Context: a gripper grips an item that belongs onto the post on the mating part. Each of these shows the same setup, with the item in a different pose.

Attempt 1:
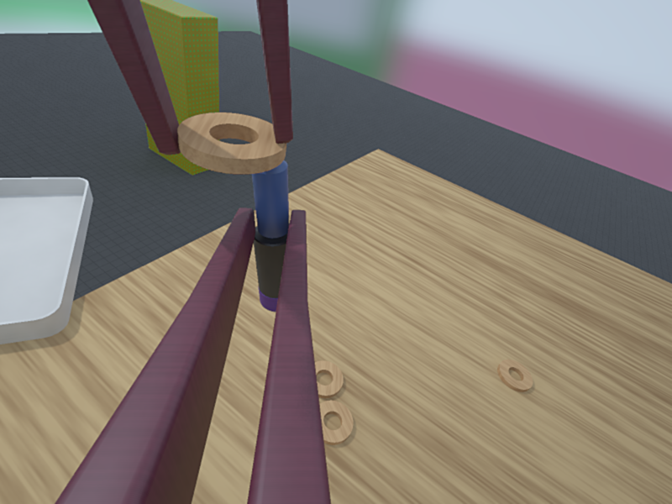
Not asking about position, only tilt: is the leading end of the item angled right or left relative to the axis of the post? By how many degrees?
Left, 7°
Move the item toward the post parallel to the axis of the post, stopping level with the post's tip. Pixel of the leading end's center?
[236, 161]

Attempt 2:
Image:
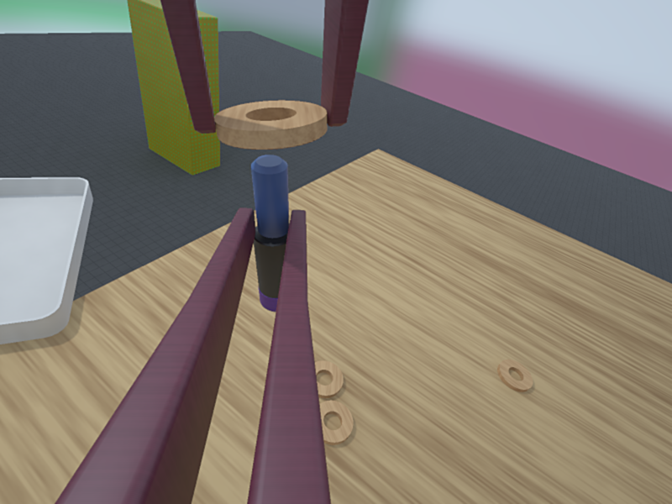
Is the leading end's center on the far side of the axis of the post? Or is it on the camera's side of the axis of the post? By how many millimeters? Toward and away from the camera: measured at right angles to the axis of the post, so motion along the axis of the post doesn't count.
Camera's side, 5.8 mm
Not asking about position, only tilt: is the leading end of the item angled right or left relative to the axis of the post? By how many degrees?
Right, 3°
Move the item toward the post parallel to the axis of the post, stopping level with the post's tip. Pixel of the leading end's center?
[275, 167]

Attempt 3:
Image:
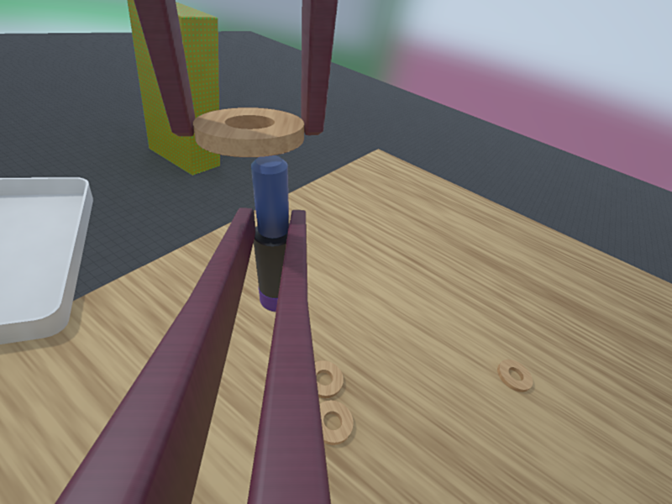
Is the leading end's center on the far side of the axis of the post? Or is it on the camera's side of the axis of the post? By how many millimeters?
Camera's side, 2.2 mm
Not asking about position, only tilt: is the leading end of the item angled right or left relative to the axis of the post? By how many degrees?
Left, 1°
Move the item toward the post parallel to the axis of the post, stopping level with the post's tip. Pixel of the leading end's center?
[253, 163]

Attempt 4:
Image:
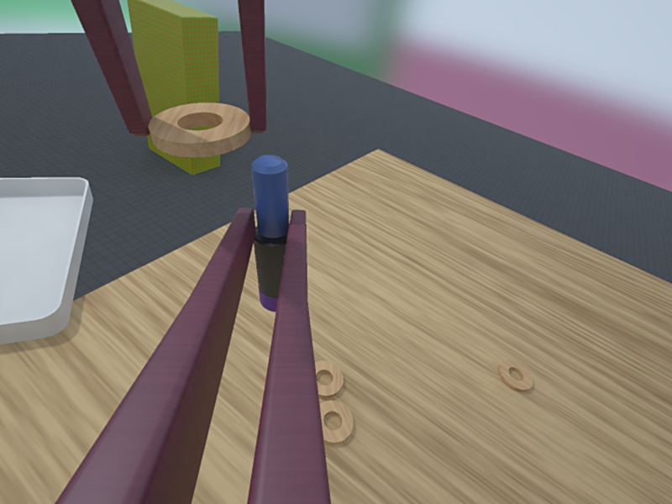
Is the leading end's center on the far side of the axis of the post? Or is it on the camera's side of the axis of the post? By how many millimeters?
Far side, 18.6 mm
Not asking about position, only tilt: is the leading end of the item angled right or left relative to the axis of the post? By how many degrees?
Right, 1°
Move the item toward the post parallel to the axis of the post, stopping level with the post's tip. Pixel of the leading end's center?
[205, 143]

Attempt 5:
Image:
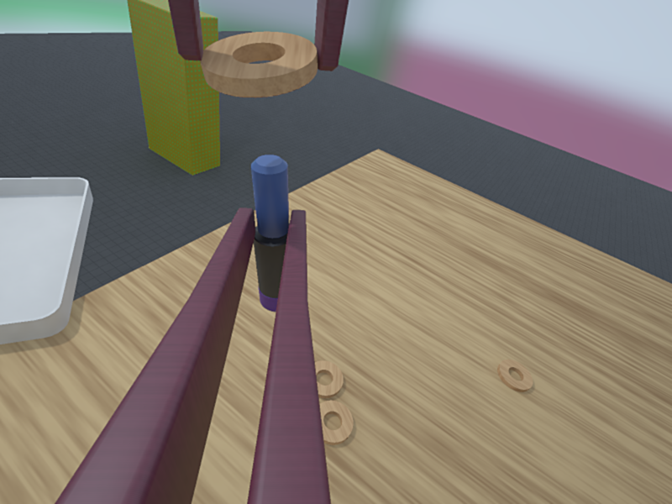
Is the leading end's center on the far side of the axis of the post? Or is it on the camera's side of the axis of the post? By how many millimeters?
Far side, 4.3 mm
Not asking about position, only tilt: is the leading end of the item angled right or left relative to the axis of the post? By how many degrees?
Right, 5°
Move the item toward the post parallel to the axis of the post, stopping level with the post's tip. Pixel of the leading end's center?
[267, 155]

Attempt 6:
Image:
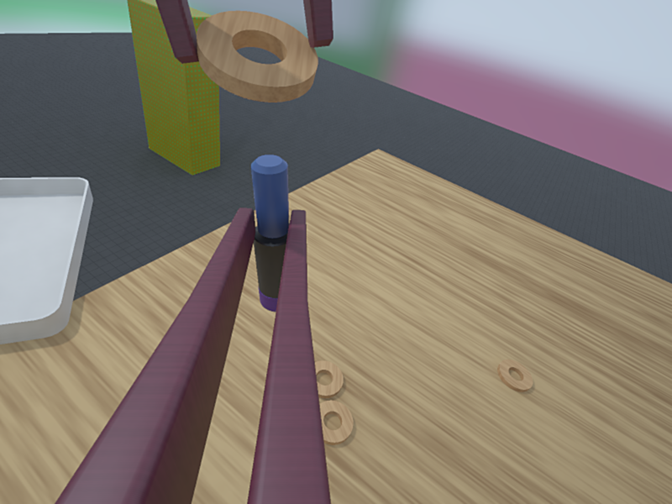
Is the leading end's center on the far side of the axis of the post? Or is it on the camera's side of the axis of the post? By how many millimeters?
Far side, 2.8 mm
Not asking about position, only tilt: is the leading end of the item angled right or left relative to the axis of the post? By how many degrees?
Left, 9°
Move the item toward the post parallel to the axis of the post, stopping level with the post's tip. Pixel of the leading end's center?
[265, 157]

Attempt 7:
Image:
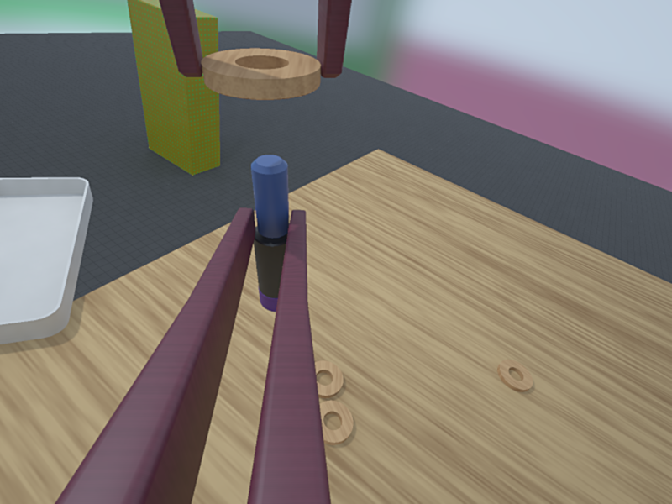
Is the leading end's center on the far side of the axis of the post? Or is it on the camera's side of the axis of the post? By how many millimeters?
0.0 mm
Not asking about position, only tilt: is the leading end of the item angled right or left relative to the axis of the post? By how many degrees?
0°
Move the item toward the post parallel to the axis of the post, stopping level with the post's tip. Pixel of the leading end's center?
[269, 160]
